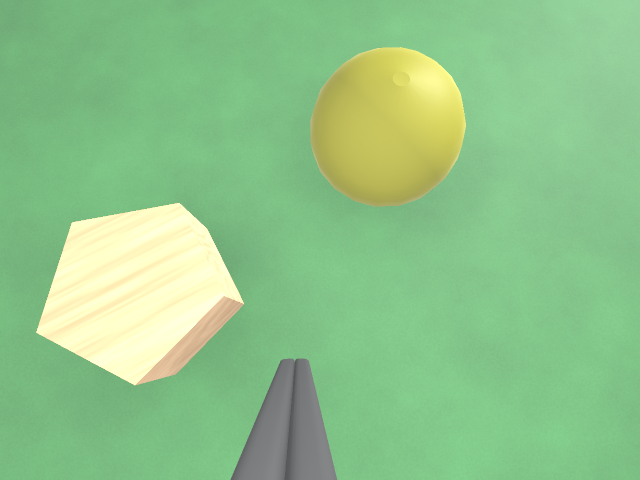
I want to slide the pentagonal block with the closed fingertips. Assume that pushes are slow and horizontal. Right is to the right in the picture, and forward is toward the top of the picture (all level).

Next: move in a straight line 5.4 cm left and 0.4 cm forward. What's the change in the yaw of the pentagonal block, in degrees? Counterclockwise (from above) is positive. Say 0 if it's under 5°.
-22
